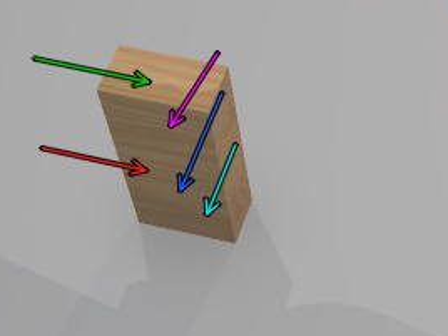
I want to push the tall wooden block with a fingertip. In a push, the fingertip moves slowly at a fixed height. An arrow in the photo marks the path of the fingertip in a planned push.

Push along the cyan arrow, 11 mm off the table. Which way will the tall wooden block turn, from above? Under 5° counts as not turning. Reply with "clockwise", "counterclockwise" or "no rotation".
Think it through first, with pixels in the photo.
The push goes from [235, 144] to [207, 213].
In the photo, it goes mostly down.
The center of mass is at [180, 149]. Projected to the push's height, it's at [193, 199].
The push's line passes right of the center of mass.
Pushing down, right of the center of mass, turns it clockwise.
Answer: clockwise
